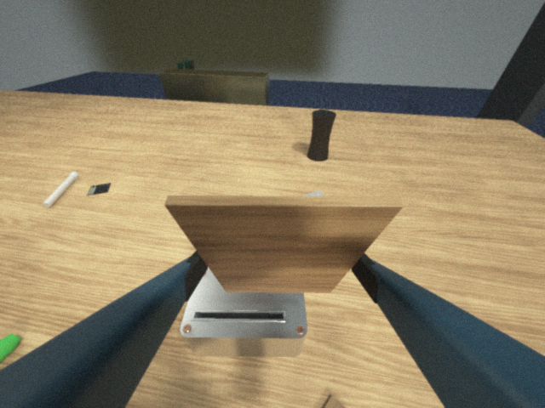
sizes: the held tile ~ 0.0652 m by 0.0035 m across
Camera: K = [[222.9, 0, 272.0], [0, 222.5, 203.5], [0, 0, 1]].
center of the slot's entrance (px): (238, 315)
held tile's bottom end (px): (278, 289)
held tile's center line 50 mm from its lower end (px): (279, 261)
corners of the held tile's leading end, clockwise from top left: (226, 286), (329, 287), (330, 293), (226, 292)
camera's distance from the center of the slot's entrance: 18.7 cm
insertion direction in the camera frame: [-0.01, 0.76, 0.65]
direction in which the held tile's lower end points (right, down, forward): [0.01, 0.57, 0.82]
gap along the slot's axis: 0.038 m
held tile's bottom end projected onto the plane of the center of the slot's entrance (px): (276, 316)
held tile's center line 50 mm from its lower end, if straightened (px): (280, 237)
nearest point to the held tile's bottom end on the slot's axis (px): (233, 289)
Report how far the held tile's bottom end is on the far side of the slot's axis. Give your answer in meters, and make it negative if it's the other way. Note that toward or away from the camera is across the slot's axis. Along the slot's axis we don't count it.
-0.004
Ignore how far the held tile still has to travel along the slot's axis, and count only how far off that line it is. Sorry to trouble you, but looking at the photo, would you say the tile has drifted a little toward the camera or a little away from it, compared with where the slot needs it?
toward
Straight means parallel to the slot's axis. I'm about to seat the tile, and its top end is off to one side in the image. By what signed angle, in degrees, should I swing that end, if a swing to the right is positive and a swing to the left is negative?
3°
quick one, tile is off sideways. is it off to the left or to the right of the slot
to the right
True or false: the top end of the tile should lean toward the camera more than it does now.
False
